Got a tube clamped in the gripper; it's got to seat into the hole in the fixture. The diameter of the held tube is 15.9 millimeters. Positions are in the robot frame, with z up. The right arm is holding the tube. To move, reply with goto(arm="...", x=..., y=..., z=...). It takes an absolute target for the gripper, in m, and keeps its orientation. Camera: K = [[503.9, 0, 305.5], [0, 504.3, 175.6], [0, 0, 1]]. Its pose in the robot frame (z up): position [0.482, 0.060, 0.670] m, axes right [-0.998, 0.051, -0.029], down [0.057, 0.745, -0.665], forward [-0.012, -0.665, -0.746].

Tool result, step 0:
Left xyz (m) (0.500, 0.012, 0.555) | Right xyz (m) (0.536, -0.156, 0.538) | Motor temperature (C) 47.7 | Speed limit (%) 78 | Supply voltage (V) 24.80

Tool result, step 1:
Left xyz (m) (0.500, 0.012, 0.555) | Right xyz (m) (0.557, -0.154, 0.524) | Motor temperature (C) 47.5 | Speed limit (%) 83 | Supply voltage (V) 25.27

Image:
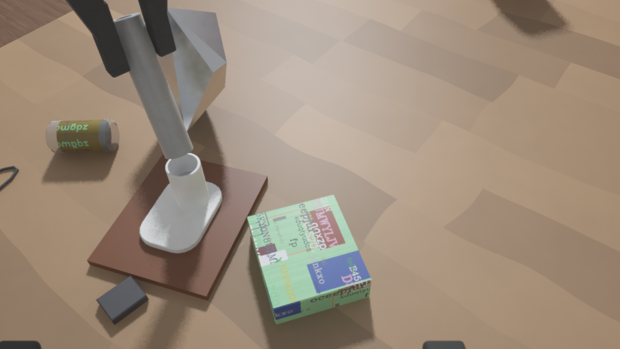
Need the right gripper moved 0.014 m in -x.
goto(arm="right", x=0.543, y=-0.154, z=0.524)
